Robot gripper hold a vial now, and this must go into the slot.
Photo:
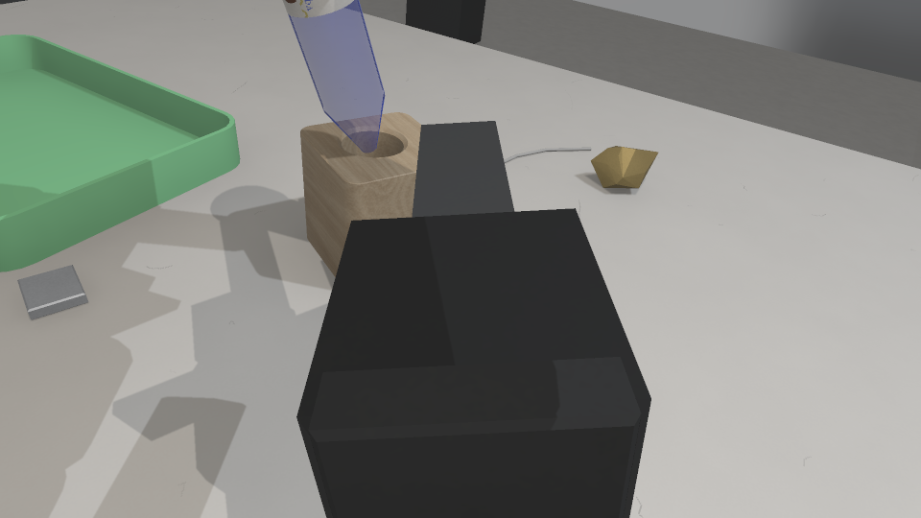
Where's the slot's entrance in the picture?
x=372, y=141
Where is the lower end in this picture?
x=369, y=148
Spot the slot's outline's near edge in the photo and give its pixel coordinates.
x=372, y=155
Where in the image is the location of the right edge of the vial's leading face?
x=376, y=147
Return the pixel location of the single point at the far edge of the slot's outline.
x=373, y=127
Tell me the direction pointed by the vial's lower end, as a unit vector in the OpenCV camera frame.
[0.16, 0.70, 0.70]
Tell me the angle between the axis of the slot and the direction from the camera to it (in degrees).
64
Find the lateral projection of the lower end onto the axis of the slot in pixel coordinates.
x=372, y=138
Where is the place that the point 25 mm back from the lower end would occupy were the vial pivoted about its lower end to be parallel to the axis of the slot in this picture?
x=370, y=87
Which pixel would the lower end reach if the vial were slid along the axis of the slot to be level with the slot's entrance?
x=369, y=150
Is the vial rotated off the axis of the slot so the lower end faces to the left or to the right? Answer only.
right
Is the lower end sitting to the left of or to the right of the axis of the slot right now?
left
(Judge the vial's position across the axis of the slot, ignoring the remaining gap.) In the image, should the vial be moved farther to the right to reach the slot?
Yes
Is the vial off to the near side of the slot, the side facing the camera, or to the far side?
near
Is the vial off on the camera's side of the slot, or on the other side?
the camera's side
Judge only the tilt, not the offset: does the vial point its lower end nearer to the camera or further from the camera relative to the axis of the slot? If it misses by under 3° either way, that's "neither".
further
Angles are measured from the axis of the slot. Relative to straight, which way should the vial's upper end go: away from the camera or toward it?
Its upper end should go away from the camera.
